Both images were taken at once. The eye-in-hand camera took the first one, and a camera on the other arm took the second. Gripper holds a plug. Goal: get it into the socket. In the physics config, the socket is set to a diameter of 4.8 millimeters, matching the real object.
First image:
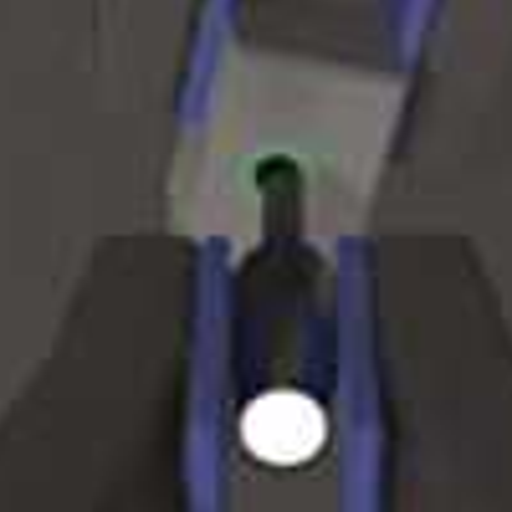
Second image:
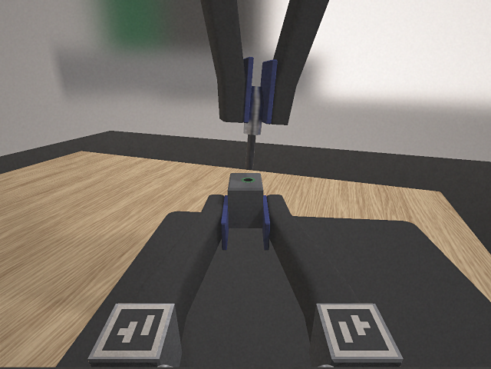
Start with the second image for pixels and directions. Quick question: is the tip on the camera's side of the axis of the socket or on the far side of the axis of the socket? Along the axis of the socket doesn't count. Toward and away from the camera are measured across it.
Camera's side
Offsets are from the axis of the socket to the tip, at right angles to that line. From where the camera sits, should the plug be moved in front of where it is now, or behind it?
behind
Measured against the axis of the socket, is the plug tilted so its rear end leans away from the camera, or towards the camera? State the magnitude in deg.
Away, 3°
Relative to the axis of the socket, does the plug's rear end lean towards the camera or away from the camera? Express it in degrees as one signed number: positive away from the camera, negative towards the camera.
3
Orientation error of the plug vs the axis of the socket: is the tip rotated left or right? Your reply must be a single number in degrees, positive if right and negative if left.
-4
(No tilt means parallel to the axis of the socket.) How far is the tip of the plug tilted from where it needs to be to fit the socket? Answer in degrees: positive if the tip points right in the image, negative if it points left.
-4°
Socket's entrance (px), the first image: [277, 176]
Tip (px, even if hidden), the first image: [283, 187]
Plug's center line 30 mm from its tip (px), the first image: [283, 357]
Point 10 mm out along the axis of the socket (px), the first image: [286, 222]
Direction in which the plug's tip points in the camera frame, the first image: [0.01, -0.43, 0.90]
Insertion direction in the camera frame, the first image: [-0.07, -0.40, 0.91]
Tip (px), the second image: [249, 169]
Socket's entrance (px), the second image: [248, 179]
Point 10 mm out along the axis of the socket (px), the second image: [248, 161]
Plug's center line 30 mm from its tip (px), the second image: [254, 108]
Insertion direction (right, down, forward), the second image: [0.00, 0.93, 0.37]
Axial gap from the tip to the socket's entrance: 6.5 mm
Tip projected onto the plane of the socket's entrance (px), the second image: [249, 181]
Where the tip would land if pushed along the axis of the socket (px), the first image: [277, 158]
